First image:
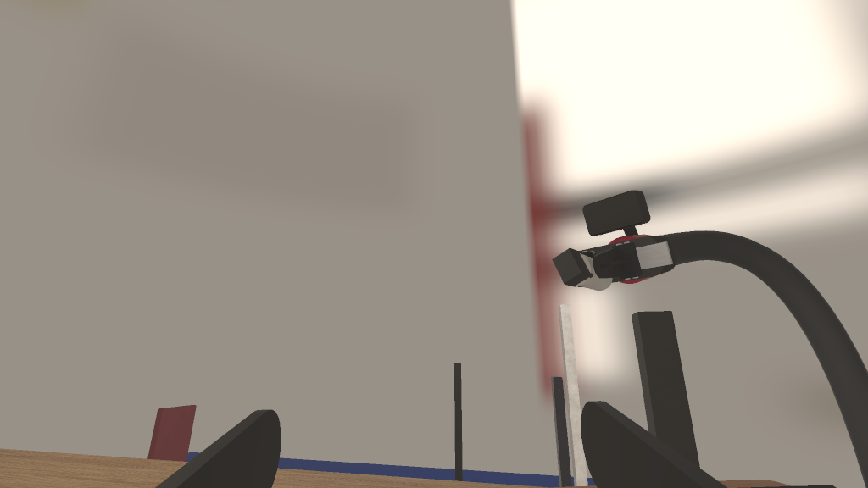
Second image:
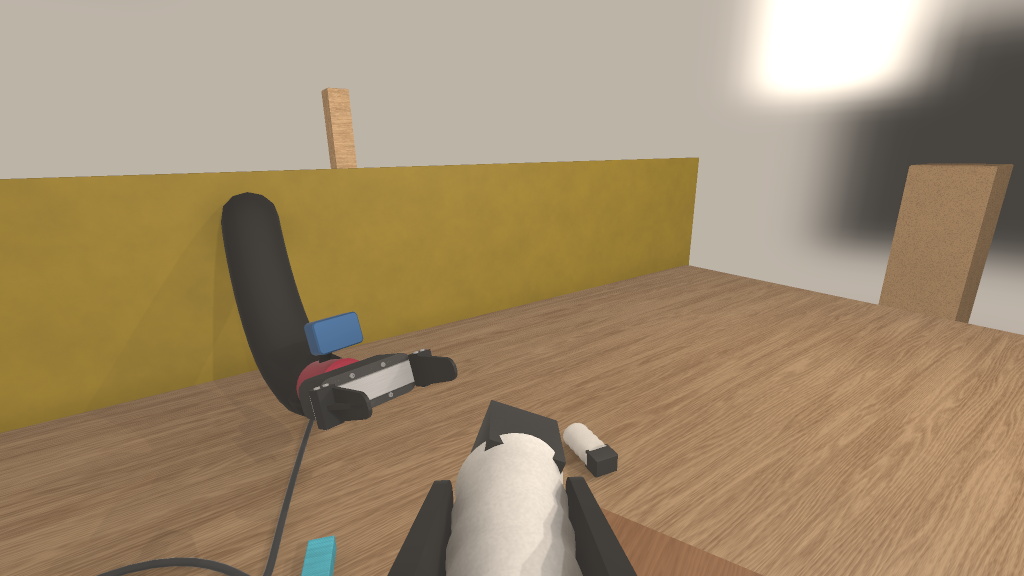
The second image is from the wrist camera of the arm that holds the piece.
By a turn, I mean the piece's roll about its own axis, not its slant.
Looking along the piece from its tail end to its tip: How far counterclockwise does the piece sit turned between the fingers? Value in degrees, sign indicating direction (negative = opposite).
-20.9

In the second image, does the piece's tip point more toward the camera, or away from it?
Away

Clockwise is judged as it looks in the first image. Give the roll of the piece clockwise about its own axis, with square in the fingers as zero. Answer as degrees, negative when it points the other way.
-20.9
